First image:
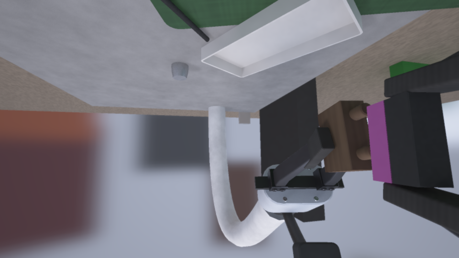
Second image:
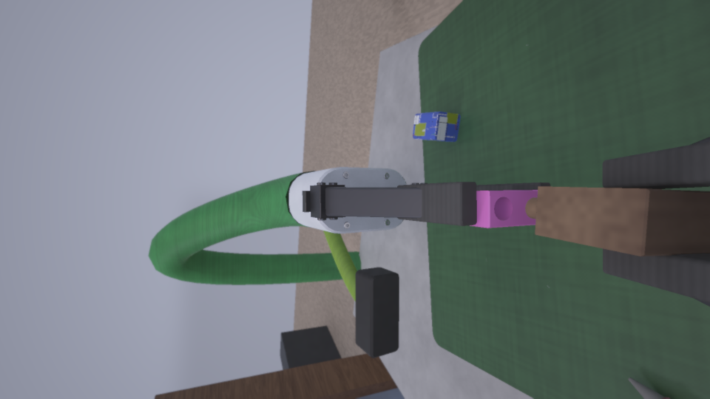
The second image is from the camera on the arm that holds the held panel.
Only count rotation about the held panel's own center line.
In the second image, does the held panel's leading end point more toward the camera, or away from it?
Away
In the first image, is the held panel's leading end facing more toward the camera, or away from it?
Toward
